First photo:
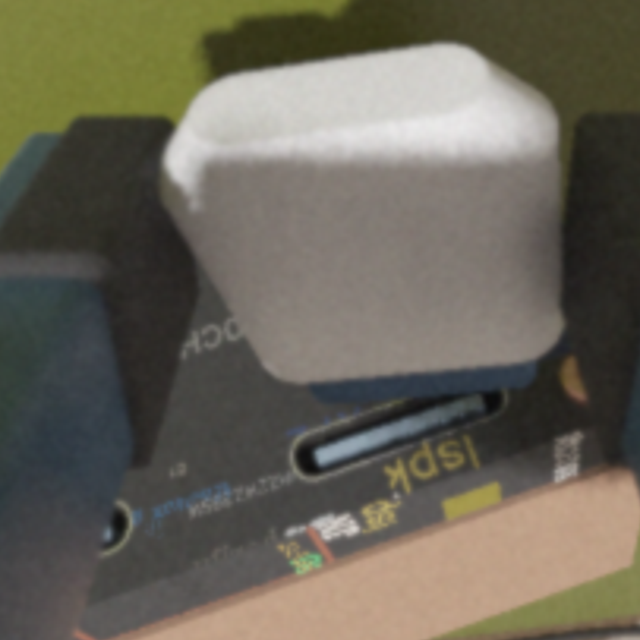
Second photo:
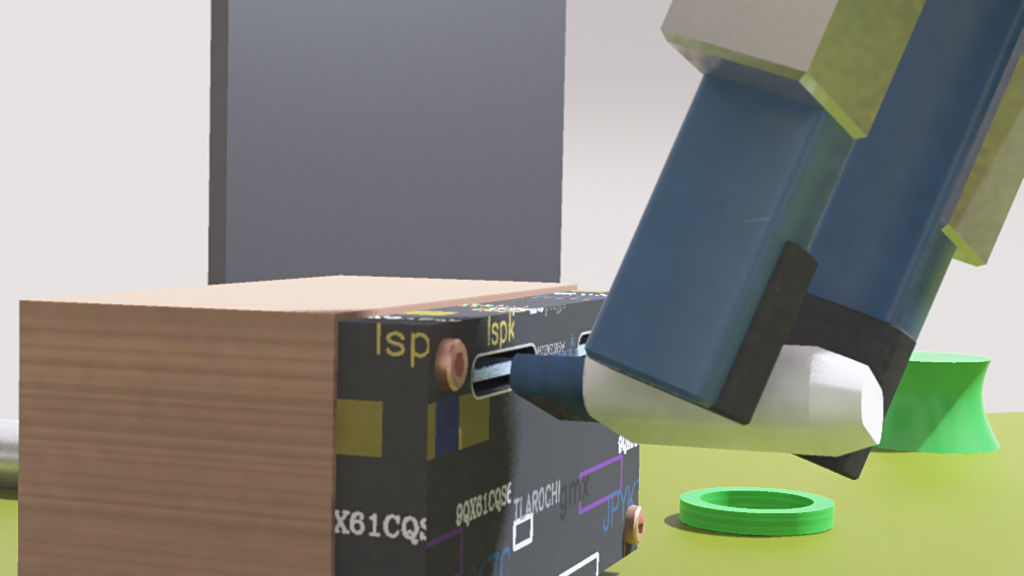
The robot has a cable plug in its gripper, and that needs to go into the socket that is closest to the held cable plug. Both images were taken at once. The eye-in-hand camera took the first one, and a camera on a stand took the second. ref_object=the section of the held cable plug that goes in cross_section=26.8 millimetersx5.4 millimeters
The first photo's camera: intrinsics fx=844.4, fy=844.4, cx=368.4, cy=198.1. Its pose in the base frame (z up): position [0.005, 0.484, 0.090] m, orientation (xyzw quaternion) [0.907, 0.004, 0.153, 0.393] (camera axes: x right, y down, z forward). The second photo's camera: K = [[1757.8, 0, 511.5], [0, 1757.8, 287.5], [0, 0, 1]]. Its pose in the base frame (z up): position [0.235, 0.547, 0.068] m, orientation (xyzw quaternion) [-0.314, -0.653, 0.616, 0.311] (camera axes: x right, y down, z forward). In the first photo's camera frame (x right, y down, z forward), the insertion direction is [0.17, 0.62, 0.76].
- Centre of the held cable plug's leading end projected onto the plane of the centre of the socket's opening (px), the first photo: (428, 400)
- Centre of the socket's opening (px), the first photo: (398, 425)
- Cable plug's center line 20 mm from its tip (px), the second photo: (675, 395)
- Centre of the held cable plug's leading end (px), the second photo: (538, 388)
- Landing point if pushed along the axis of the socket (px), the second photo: (494, 385)
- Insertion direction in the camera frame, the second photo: [-0.94, -0.03, 0.34]
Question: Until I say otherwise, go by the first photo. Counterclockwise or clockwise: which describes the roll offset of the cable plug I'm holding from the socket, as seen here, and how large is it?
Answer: Clockwise, 16°.
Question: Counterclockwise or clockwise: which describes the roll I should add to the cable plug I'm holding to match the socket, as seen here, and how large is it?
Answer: Counterclockwise, 16°.
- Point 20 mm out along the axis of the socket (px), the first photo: (371, 345)
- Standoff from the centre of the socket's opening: 6.6 mm
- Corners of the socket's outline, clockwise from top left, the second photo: (472, 357), (536, 344), (535, 381), (471, 398)
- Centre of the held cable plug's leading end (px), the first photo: (421, 375)
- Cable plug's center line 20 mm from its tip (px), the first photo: (393, 285)
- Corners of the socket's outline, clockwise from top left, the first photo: (289, 440), (493, 369), (510, 409), (300, 483)
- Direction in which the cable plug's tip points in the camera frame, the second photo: [-0.95, -0.03, 0.32]
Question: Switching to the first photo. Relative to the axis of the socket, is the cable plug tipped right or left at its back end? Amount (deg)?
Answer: 1° left
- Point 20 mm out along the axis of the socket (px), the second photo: (638, 377)
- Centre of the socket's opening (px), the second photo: (505, 370)
